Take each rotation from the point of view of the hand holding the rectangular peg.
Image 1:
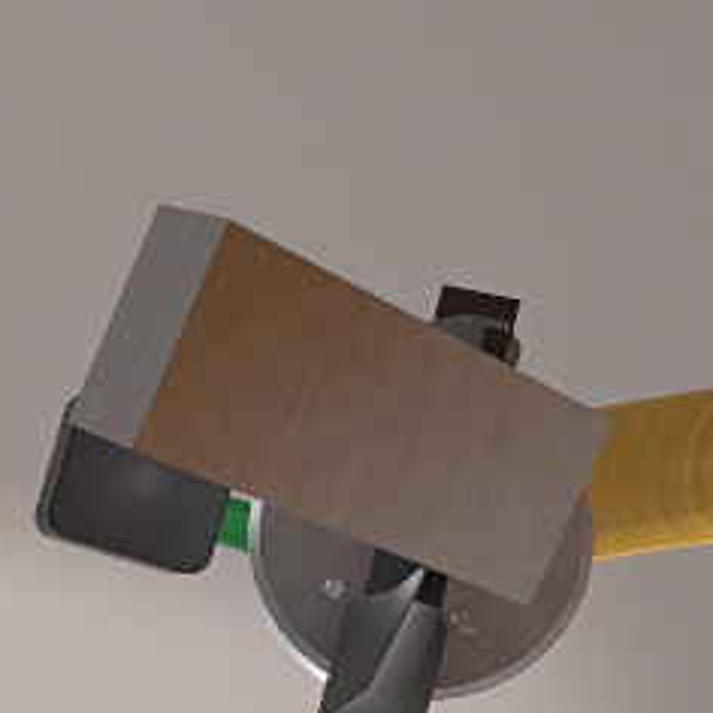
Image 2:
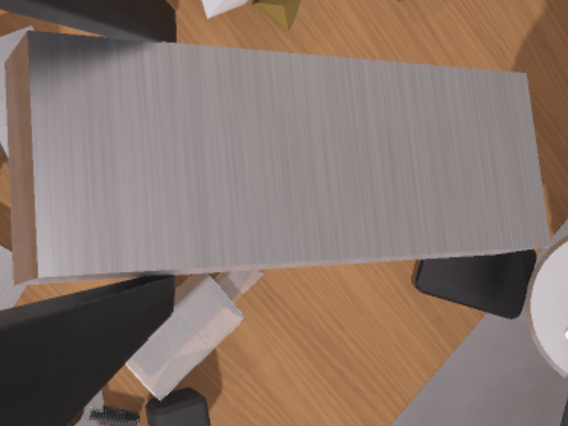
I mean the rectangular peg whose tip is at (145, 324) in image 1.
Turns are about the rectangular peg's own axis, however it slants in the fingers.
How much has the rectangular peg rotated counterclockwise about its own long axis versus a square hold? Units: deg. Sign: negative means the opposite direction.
+11.4
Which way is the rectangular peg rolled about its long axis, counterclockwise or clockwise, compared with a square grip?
Counterclockwise
